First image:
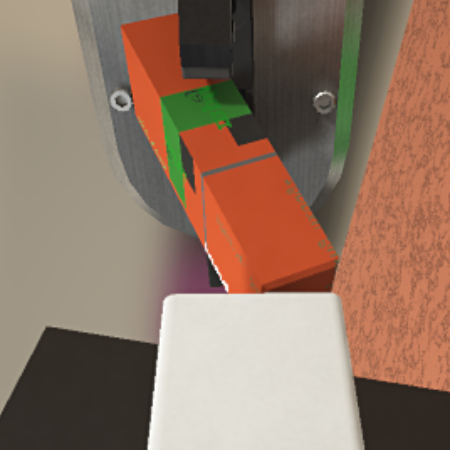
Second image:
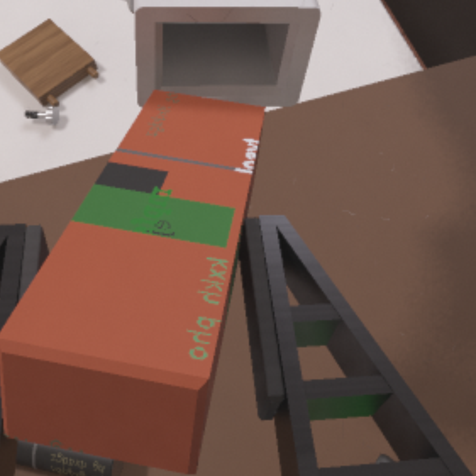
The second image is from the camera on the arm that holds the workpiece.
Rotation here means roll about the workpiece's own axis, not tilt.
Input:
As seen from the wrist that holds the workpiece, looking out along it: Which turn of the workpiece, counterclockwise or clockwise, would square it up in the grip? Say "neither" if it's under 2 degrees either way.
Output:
Counterclockwise
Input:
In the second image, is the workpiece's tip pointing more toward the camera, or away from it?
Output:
Away
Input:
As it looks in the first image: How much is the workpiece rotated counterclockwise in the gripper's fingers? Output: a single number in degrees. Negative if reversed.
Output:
+4
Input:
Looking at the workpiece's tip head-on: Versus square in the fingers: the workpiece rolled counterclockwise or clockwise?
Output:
Counterclockwise
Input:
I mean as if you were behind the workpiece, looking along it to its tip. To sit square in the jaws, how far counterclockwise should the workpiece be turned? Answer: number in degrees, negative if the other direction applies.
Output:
+4
